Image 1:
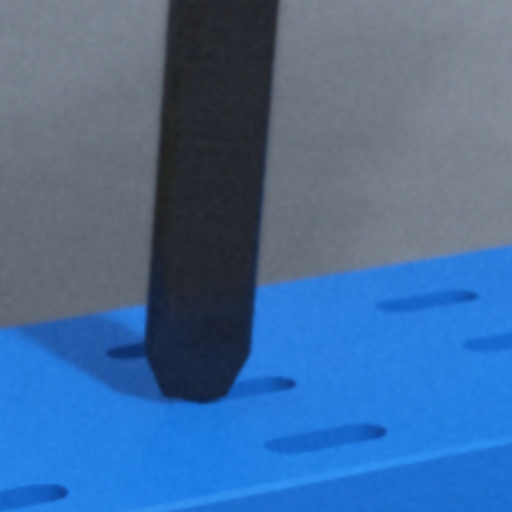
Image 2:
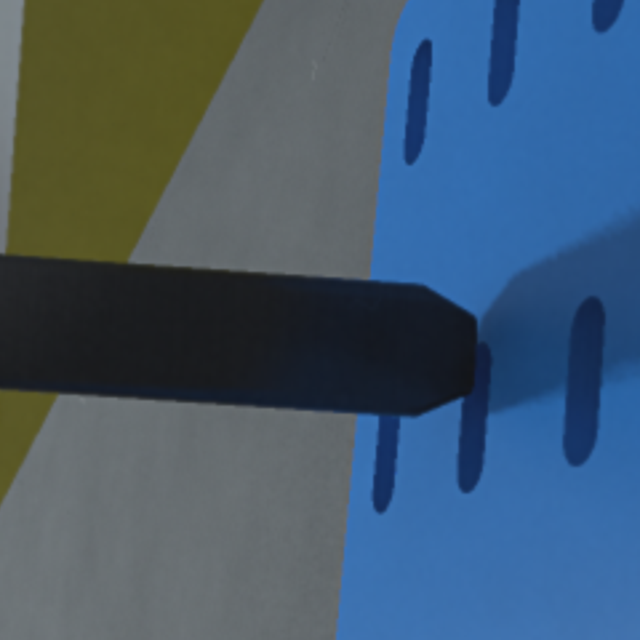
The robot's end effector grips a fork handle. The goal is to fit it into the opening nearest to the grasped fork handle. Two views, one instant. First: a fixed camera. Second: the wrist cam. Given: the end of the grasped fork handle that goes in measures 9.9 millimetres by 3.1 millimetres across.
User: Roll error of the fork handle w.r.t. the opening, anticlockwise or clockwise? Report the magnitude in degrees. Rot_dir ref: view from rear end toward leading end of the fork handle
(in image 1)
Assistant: 10 deg clockwise
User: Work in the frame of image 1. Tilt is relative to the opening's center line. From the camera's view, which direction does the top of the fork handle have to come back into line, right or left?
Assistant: Left
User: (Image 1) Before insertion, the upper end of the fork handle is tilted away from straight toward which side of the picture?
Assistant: Right
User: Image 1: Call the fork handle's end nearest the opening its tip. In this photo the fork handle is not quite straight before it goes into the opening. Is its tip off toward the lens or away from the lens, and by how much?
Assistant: Toward the lens, 2°
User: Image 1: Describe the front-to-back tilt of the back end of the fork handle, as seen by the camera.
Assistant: Leaning away from the camera
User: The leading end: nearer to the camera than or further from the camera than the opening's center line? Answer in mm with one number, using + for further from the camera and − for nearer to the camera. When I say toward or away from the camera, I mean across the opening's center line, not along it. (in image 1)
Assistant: -3
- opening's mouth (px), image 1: (238,389)
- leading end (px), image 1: (194,395)
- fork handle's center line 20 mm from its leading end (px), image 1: (210,175)
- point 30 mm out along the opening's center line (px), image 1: (231,61)
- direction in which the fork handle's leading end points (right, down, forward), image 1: [-0.06, 0.97, 0.25]
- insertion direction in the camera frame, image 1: [0.04, 0.96, 0.29]
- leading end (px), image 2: (470,354)
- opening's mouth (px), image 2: (473,417)
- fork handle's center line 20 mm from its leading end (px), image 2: (202,335)
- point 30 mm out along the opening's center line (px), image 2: (70,345)
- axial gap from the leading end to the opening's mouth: 0 mm
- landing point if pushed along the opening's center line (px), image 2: (476,355)
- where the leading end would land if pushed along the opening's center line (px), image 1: (194,399)
